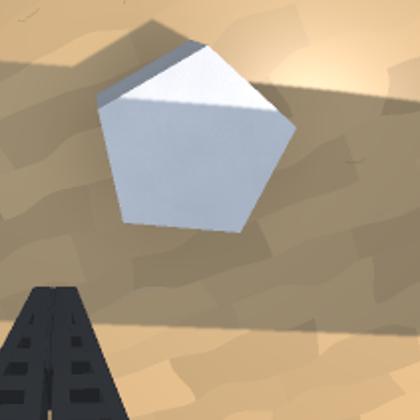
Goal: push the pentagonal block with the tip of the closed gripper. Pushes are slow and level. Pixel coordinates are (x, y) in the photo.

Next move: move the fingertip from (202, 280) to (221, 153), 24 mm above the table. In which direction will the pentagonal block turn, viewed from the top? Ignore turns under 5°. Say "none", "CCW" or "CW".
CCW

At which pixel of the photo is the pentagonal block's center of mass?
(185, 139)

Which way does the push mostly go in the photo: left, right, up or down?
up
